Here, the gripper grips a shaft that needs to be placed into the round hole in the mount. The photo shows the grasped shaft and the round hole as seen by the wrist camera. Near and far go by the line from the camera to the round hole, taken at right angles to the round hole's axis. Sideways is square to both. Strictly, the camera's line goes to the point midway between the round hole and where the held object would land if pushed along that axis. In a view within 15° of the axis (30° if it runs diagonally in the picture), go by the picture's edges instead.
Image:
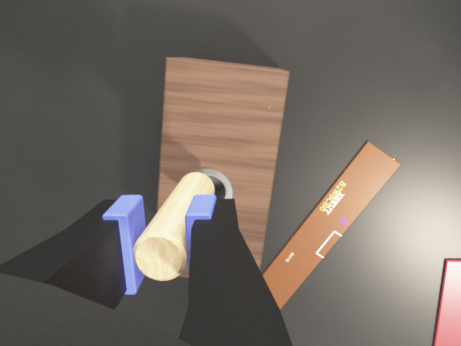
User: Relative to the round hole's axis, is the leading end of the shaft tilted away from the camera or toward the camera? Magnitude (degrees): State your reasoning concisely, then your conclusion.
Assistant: If it were straight, the shaft would be seen about 21° from end-on
It's seen about 22° from end-on
Its tail end leans 22 - 21 = 1° away from the camera, so its leading end points toward the camera
So: toward, 1°

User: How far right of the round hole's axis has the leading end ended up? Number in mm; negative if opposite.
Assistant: -4.8

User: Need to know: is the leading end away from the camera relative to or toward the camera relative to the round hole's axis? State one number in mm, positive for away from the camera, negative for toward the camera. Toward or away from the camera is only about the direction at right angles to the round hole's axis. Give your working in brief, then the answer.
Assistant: Leading end at [197, 188], round hole at [208, 192]
Gap along the axis ≈ 8.3 mm
Pushed straight in, it lands at [199, 182]
Its miss has a component of 6.6 px toward the camera
Scale that way ≈ 2.23 px/mm
Offset = 6.6 / 2.23 = 3.0 mm
So: -3.0

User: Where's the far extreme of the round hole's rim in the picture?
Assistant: [202, 207]

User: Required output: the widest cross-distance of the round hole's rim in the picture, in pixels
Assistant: 35 px

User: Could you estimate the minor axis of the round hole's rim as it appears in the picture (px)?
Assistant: 33 px

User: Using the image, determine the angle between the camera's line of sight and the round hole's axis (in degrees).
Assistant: 21°

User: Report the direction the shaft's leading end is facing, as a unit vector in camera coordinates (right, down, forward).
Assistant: [0.10, -0.29, 0.95]

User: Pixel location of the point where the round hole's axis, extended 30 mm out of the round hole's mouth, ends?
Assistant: [198, 221]
